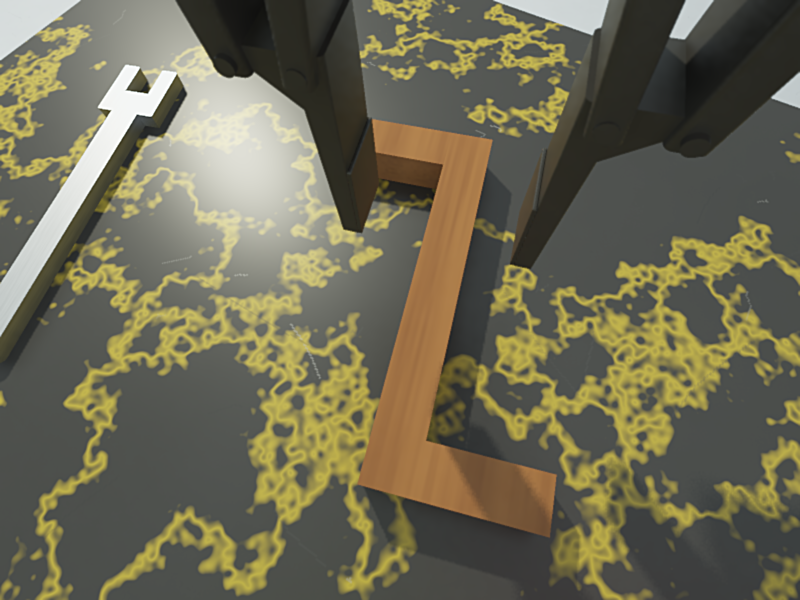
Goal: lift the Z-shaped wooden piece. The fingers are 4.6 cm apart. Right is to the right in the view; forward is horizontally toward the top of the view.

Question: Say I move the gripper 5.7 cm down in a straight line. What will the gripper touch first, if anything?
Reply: Nothing
